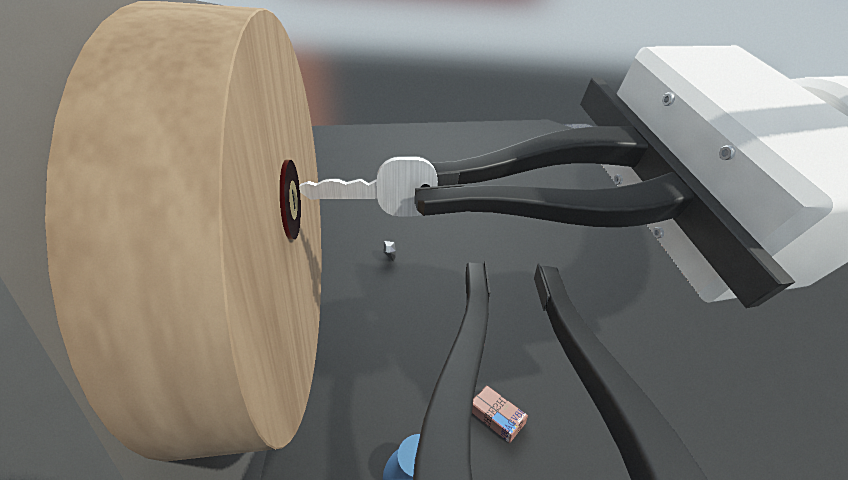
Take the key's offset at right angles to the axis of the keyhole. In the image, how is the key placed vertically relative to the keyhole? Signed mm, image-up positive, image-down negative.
+4 mm
